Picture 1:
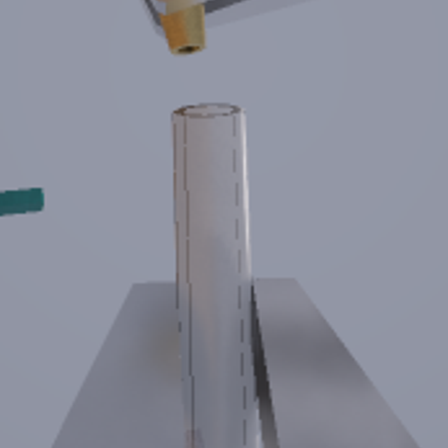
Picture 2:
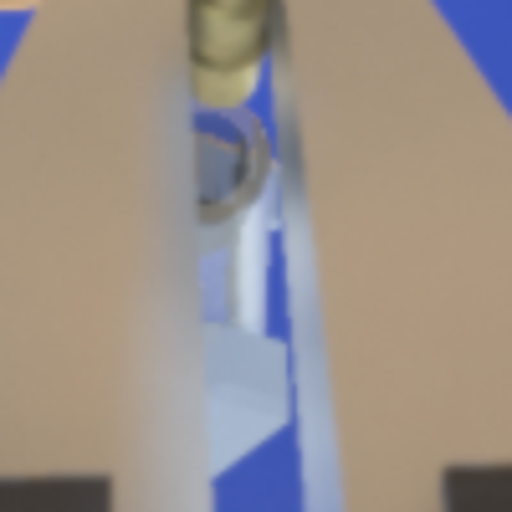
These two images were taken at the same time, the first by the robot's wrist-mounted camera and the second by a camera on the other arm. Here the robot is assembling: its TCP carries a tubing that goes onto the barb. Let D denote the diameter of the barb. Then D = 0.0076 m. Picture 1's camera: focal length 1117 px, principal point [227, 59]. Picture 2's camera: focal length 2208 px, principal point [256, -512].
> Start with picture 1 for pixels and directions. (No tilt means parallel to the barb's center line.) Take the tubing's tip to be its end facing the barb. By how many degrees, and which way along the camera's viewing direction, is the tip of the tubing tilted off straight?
2° toward the camera
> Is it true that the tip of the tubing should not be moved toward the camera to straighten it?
Yes
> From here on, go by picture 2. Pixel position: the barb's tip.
[220, 75]
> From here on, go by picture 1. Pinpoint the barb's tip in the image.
[188, 49]
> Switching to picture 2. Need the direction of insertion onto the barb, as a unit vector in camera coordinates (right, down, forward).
[0.05, -0.71, -0.71]
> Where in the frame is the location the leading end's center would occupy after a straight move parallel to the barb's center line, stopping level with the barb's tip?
[207, 91]
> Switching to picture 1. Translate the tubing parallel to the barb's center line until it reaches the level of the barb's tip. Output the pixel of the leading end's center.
[197, 46]
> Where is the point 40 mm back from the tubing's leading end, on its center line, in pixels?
[217, 369]
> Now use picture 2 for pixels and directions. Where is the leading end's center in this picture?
[202, 157]
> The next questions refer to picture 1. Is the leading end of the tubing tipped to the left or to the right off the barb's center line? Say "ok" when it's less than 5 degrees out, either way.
Right
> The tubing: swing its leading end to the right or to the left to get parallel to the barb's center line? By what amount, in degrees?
Left, 8 degrees
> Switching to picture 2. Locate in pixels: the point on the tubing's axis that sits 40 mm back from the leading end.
[207, 302]
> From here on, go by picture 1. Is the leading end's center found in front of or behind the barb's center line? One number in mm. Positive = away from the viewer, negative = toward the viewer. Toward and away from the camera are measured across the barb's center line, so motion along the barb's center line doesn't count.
-1.0
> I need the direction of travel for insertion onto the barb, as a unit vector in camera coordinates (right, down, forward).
[-0.18, -0.95, 0.26]
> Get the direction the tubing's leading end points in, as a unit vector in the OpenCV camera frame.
[-0.04, -0.97, 0.23]
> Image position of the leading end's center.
[208, 110]
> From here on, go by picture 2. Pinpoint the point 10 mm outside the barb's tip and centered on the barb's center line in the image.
[216, 136]
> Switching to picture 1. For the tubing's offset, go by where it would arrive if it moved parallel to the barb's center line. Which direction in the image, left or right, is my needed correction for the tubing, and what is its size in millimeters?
Left, 1.5 mm
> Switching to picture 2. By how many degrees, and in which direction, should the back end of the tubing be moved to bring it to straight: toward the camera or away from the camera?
8°, toward the camera
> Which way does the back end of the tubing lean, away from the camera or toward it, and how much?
Away from the camera, 8 degrees.
